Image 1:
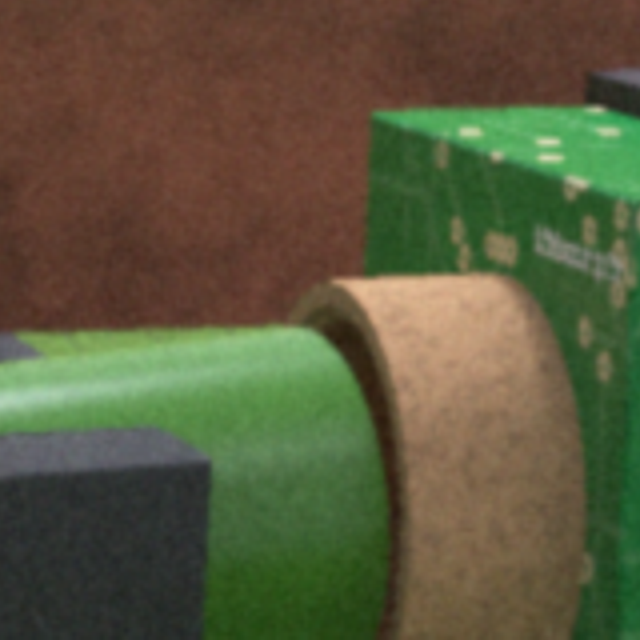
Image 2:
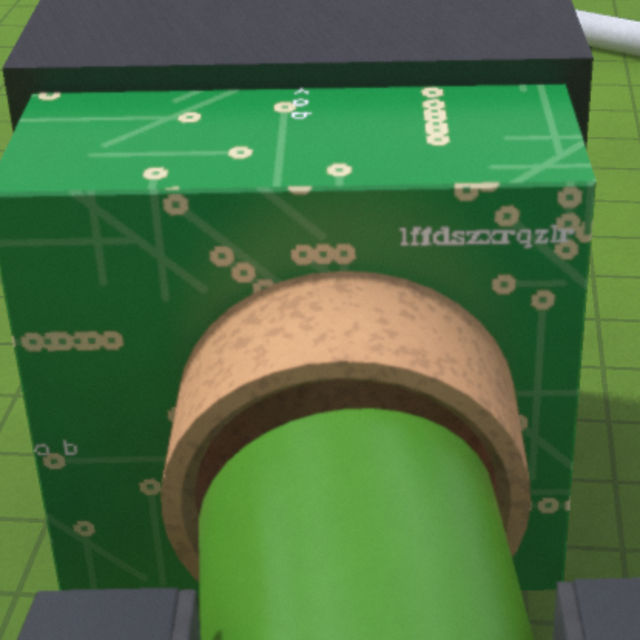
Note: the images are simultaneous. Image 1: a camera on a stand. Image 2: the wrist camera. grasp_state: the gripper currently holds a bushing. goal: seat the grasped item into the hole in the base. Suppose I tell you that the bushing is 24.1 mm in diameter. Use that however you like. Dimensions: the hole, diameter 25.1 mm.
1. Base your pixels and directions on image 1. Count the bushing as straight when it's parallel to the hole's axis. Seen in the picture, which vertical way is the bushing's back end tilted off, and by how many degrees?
Down, 4.0°
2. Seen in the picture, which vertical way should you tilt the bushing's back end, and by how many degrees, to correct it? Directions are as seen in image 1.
Up, 4.0°
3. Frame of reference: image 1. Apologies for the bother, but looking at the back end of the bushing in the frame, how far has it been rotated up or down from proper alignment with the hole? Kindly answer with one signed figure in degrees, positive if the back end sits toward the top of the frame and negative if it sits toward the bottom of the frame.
-4.0°
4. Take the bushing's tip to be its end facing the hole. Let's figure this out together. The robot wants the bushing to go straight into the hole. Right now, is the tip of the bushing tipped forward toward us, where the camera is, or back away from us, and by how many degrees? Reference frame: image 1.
Back away from us, 5.4 degrees.
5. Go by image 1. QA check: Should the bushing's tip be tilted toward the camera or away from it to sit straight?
The tip should be tilted 5.4° toward the camera.
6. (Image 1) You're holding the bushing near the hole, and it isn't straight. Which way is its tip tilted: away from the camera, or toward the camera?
away
